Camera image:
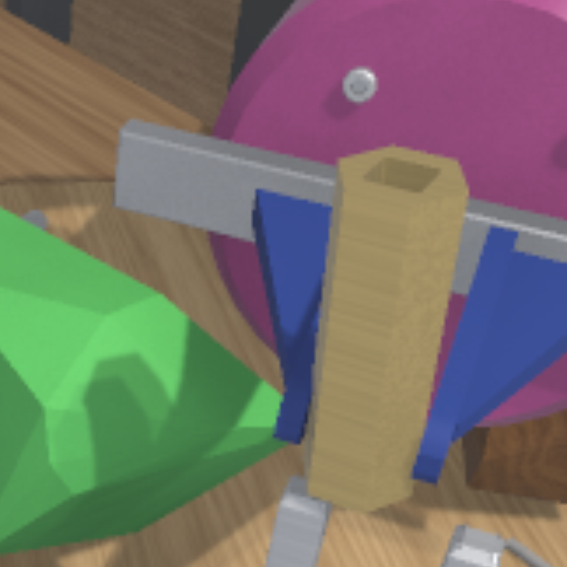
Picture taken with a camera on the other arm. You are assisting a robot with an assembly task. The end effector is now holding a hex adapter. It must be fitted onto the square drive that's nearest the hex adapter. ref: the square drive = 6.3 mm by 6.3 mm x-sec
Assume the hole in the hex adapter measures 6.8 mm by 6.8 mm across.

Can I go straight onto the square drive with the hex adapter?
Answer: No. Tilt the hex adapter's back end 5° to the right, pivoting on its lower end. Twist it 12° anticlockwise, as seen from its back end. Shift the hex adapter 5.4 mm to the left and 2.1 mm toward the viewer. Then push it straight on.
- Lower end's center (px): (355, 478)
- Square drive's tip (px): (309, 489)
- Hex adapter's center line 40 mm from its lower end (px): (399, 193)
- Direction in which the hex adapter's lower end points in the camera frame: [0.02, 0.77, 0.64]
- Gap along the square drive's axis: 1.9 mm
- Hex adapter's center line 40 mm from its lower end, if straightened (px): (433, 200)
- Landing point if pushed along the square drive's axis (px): (352, 489)
